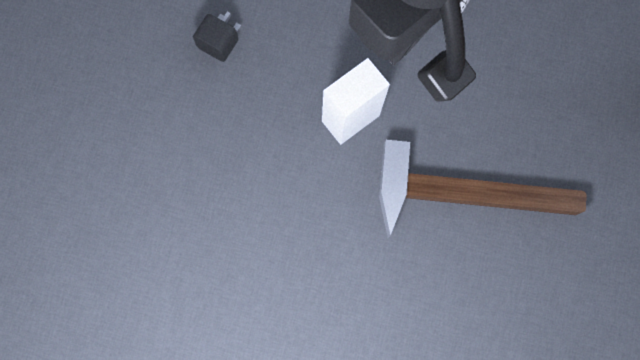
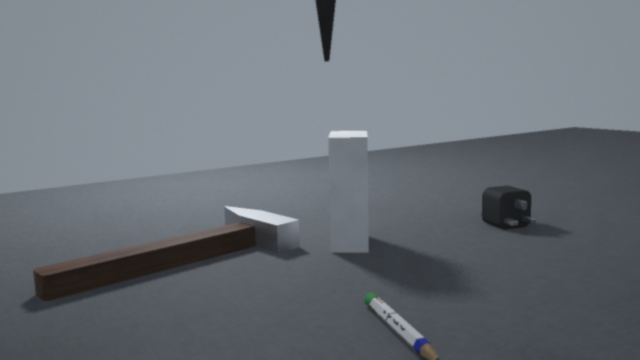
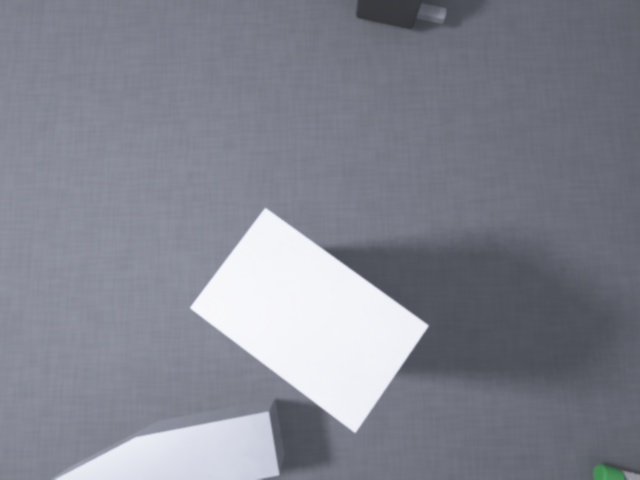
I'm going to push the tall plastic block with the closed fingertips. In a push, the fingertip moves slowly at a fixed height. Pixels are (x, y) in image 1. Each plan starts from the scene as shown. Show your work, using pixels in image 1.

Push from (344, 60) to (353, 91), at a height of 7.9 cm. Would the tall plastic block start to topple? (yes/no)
Center of mass: (353, 104)
The push is 7.9 cm up, and the edge of the base is 2.0 cm past the center of mass.
Tipping takes table friction over about 0.3, and most tables have more.
Answer: yes

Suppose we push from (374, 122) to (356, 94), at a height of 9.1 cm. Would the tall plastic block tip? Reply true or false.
Center of mass: (353, 104)
The push is 9.1 cm up, and the edge of the base is 1.8 cm past the center of mass.
Tipping takes table friction over about 0.2, and most tables have more.
Answer: true
